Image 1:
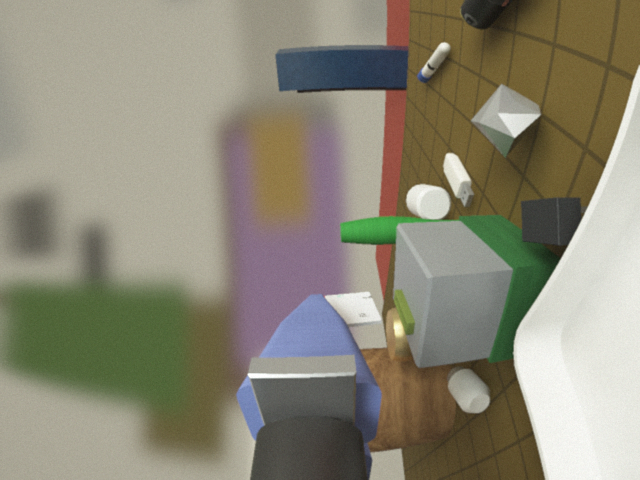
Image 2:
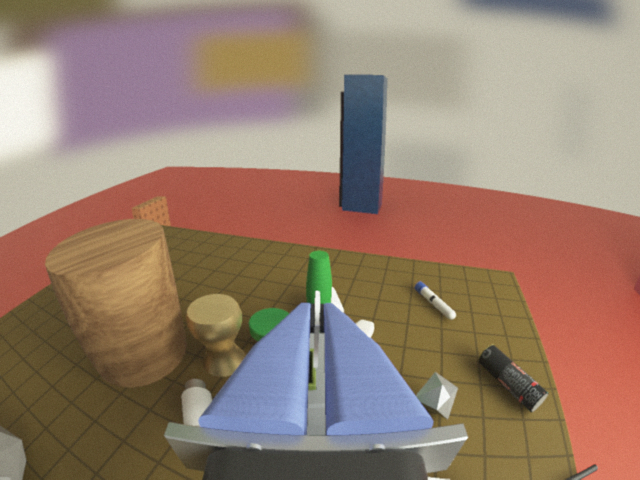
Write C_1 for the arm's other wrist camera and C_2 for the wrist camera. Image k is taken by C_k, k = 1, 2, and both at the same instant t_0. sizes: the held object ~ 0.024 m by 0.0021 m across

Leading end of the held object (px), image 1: x=375, y=306
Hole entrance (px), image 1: x=399, y=311
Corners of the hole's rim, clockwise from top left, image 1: x=395, y=294, x=405, y=323, x=404, y=329, x=394, y=300
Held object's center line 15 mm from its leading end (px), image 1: x=345, y=309
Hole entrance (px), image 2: x=308, y=365
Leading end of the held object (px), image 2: x=315, y=350
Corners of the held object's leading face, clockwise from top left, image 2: x=314, y=333, x=317, y=333, x=317, y=367, x=313, y=367
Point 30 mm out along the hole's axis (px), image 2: x=307, y=325
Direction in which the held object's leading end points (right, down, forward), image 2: [-0.03, 0.86, 0.52]
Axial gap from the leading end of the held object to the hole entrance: 12.8 mm
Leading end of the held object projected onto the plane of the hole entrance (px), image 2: x=315, y=366
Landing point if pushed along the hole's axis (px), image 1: x=400, y=304
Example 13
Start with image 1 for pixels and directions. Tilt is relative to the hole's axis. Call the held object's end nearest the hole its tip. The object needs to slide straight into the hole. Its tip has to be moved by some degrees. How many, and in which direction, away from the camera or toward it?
6 degrees, toward the camera.
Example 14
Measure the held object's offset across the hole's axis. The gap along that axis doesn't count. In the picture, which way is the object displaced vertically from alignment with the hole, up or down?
Up
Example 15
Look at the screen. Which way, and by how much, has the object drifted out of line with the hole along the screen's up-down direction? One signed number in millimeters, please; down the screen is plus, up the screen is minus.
-3.1 mm
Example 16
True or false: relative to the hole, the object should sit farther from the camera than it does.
True
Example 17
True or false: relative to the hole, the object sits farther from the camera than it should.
False
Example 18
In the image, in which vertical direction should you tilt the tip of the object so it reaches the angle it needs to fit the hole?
Down
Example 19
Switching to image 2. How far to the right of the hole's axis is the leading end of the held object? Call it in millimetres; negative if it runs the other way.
+4.1
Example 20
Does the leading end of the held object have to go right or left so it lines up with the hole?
Left
